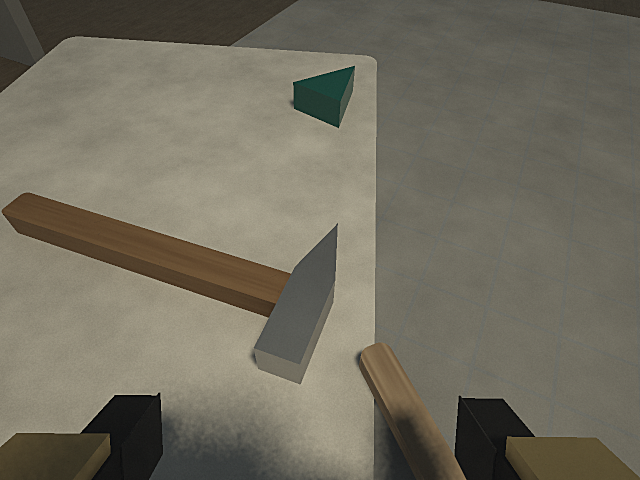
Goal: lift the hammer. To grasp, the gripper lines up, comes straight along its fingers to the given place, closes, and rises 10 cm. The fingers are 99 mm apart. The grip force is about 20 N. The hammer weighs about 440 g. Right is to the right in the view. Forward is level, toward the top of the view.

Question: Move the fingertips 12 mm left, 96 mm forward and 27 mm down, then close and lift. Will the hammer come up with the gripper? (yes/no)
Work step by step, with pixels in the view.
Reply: Open fingertips: (199, 253) and (382, 256)
Their height above the table: 47 mm
Way in: clear.
Between the pads: nothing. They close 17 mm to the side of it.
Answer: no

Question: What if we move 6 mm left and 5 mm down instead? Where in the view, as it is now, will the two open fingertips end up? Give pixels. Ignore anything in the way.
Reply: (148, 428) and (435, 430)

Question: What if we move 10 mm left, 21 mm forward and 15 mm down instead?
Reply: (159, 379) and (408, 381)
